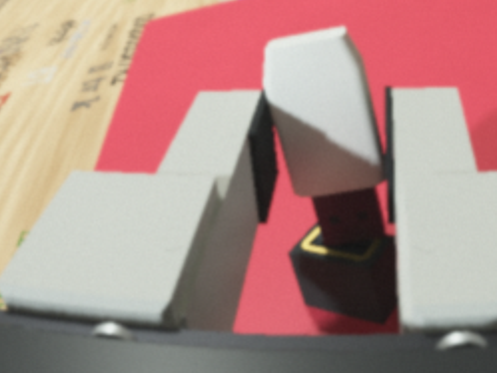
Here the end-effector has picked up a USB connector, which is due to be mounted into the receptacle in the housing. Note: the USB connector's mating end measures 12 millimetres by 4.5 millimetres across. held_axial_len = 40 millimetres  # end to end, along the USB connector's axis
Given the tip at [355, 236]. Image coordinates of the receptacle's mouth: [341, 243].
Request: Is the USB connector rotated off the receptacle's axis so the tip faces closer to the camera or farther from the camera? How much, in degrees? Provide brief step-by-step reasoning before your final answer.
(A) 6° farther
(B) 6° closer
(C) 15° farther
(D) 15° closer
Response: If it were straight, the USB connector would be seen about 54° from end-on
It's seen about 60° from end-on
Its tail end leans 60 - 54 = 6° farther from the camera, so its tip points closer to the camera
Answer: B
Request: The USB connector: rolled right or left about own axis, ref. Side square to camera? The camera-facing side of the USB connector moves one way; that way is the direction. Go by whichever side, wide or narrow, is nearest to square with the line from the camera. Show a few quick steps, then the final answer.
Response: Across its tip, its midline runs from [325, 241] to [386, 231]
Square to the camera, that would run from [325, 244] to [386, 229]
So it's rolled about 10° left
Answer: left
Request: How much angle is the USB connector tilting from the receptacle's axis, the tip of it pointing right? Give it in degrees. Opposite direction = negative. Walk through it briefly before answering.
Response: Tip at [355, 236]
30 mm back along its center line: [319, 93]
If it were straight, that would be at [321, 99]
The difference has a component of 1.1 px left
At about 5.74 px/mm, that's 1.1 / 5.74 = 0.2 mm
Its tail end leans asin(0.2 / 30) = 0° that way
Answer: 0
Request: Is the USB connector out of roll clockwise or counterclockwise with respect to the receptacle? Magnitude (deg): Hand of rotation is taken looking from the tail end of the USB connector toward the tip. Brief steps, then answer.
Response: Across its tip, its midline runs from [325, 241] to [386, 231]
Matched to the receptacle, that would run from [329, 233] to [382, 240]
So it's rolled about 28° counterclockwise
Answer: counterclockwise, 28°
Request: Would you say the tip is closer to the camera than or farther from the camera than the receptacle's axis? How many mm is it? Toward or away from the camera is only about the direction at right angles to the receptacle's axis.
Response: farther, 0.2 mm
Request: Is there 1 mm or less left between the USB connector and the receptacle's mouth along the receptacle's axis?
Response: yes
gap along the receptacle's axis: 0.5 mm
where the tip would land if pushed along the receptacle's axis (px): [356, 238]
